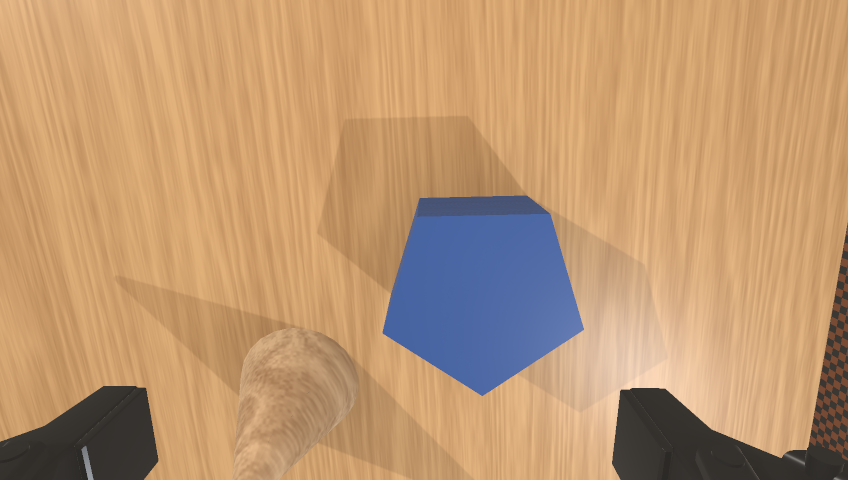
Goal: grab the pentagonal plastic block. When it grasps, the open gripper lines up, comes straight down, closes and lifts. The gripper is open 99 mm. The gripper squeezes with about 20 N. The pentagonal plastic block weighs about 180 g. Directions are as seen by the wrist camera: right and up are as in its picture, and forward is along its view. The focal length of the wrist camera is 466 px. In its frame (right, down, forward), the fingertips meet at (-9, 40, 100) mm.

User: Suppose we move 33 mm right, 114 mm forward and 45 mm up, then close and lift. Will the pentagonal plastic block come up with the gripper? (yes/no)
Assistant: yes

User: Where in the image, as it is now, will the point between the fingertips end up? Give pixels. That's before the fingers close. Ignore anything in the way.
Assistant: (476, 228)

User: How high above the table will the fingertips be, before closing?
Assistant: 13 mm
